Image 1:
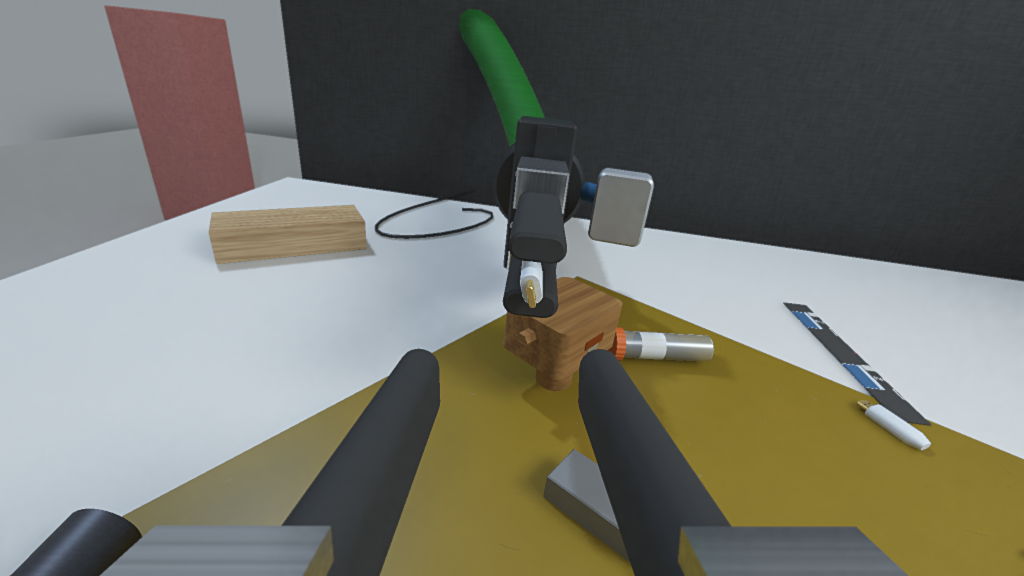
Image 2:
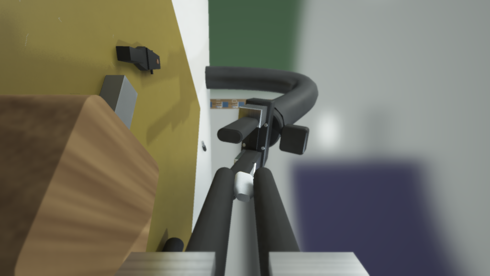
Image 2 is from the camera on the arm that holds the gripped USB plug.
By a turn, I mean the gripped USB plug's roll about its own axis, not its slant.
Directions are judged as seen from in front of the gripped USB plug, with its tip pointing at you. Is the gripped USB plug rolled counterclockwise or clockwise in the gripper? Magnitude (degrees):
Counterclockwise, 16.8 degrees
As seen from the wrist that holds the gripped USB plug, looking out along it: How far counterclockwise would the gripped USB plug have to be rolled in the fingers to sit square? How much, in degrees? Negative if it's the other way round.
+16.8
